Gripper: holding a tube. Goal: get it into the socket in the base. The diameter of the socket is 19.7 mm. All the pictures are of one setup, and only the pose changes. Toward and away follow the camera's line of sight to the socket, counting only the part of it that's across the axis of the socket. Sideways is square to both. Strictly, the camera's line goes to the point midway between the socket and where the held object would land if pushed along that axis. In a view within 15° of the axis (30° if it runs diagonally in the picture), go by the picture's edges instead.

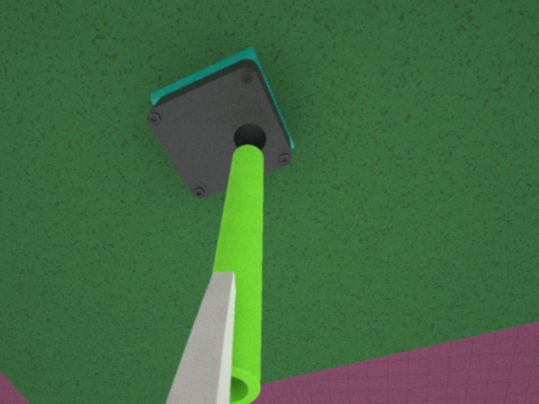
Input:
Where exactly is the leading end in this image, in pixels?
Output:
(248, 159)
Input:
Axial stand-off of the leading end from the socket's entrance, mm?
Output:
29.1 mm

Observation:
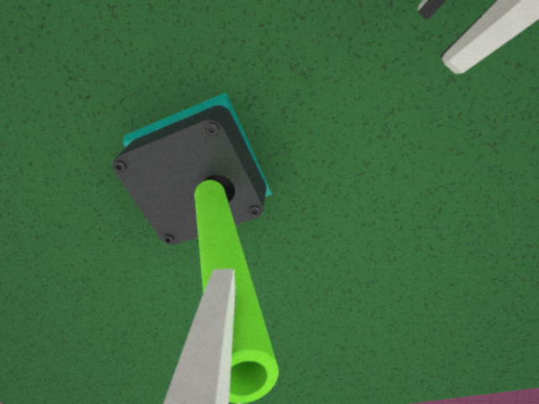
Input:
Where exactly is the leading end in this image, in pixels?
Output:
(209, 194)
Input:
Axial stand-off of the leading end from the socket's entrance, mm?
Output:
7.2 mm

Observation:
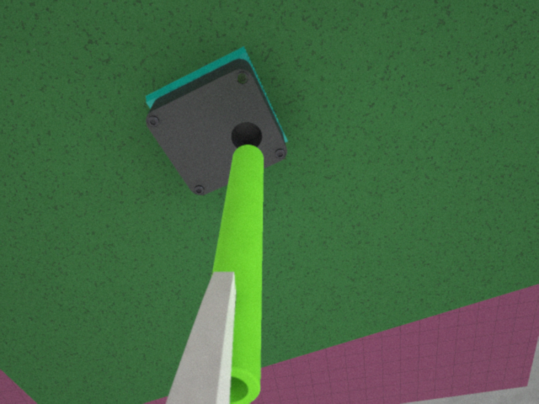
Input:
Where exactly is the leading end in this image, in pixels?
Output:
(248, 159)
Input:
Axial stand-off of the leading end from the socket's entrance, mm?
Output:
39.1 mm

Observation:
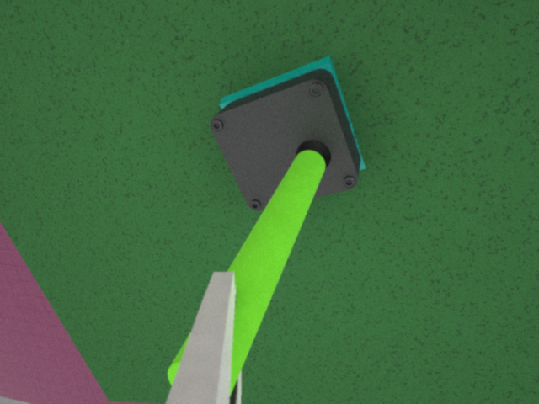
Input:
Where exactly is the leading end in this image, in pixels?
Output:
(309, 164)
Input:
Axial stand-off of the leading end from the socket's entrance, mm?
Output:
11.3 mm

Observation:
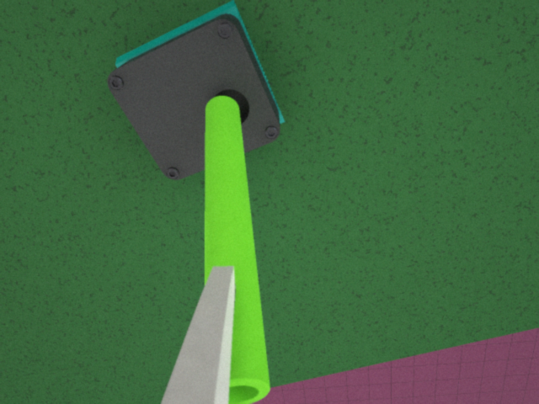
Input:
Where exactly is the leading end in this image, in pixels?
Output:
(222, 111)
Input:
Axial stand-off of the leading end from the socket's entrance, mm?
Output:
6.4 mm
